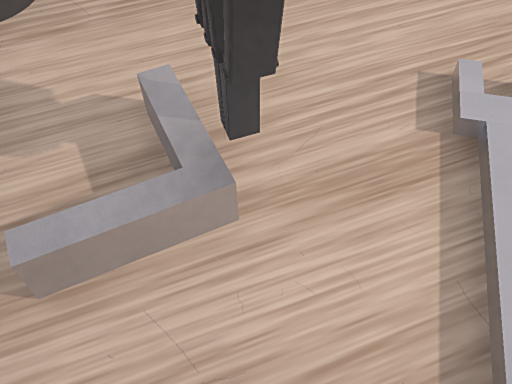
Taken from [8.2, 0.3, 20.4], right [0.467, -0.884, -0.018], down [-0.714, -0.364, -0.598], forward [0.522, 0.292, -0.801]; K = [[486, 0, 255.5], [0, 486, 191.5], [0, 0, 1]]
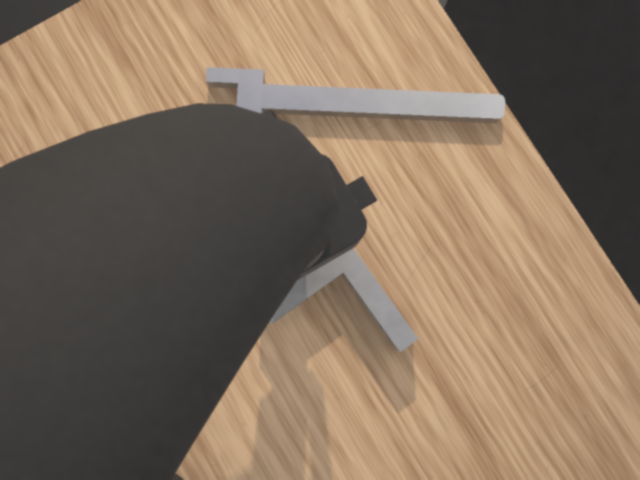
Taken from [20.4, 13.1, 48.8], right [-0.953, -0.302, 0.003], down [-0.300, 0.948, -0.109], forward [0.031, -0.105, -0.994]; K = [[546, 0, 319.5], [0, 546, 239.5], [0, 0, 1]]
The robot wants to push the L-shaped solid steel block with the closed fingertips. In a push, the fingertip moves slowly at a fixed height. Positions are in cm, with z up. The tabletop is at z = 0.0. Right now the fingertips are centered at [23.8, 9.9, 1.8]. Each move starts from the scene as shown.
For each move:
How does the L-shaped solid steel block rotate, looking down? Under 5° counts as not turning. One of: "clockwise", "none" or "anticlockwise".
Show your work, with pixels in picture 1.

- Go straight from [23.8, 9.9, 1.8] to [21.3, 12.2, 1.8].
Center of mass: [153, 181]
Path: [240, 126] to [177, 143]
Looking along the push, its line passes 1.9 cm right of the center of mass.
Pushing on the right turns it counterclockwise.
Answer: anticlockwise

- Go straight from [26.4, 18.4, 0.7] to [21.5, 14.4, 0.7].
Center of mass: [153, 181]
Path: [142, 67] to [150, 139]
The line of the push goes through the center of mass.
That leaves almost no lever to turn it.
Answer: none
